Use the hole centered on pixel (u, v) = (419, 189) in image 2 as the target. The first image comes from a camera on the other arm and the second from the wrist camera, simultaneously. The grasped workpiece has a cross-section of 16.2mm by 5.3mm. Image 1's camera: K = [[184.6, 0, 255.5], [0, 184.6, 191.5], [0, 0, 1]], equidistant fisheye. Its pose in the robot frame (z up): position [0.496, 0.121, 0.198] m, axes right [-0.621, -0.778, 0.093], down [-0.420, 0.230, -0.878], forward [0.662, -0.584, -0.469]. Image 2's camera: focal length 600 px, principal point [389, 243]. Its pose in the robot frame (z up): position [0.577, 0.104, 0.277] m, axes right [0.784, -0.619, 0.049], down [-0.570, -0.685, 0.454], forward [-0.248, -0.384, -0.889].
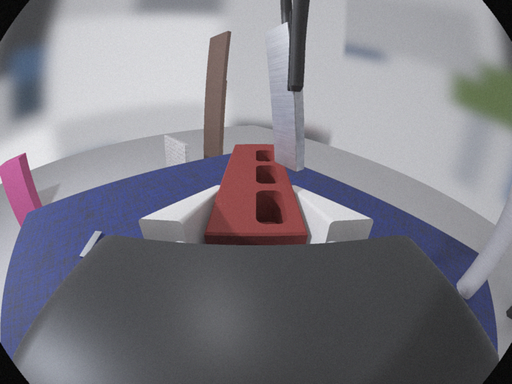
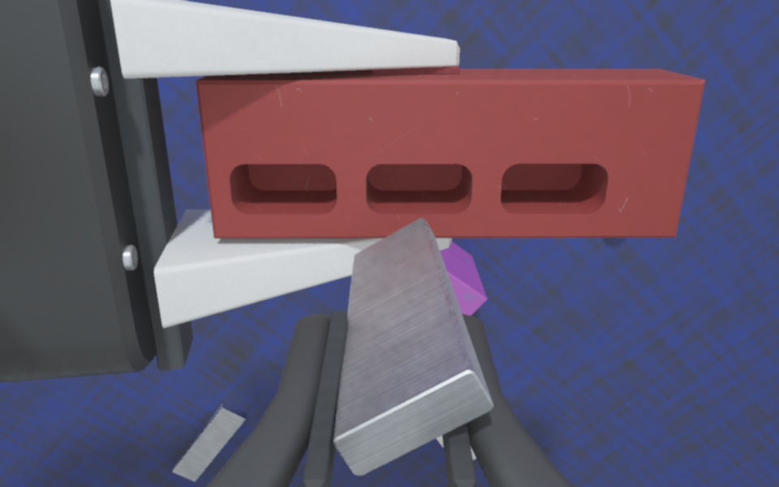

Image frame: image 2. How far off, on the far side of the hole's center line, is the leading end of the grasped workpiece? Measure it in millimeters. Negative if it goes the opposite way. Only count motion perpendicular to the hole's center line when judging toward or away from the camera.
9.4
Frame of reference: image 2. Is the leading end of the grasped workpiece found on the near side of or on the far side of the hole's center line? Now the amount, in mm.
far side, 9.4 mm
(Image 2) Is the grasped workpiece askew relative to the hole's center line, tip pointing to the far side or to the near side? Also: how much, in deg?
far side, 5°
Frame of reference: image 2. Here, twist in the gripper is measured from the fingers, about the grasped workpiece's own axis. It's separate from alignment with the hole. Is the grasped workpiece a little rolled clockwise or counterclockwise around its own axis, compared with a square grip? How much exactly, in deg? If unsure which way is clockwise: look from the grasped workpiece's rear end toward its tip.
counterclockwise, 30°
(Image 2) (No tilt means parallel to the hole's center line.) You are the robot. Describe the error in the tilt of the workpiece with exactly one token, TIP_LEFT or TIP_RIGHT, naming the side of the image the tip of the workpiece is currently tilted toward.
TIP_LEFT
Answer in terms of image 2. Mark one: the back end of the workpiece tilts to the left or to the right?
right
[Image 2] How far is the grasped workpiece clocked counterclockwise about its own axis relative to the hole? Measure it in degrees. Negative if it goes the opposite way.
30
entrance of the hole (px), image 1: [266, 173]
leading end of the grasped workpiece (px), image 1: [288, 165]
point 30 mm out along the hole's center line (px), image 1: [267, 112]
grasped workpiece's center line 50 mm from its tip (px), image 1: [282, 54]
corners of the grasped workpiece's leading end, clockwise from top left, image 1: [274, 161], [282, 159], [304, 169], [295, 172]
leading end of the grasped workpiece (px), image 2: [394, 246]
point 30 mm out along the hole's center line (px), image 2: [428, 243]
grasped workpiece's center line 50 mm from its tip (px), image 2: [406, 368]
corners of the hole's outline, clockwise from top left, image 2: [365, 163], [473, 163], [470, 213], [366, 214]
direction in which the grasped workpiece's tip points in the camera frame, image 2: [-0.02, -0.29, 0.96]
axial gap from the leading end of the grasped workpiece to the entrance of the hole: 6.7 mm
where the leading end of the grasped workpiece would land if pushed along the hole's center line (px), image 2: [393, 234]
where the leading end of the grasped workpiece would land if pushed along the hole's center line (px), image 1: [287, 178]
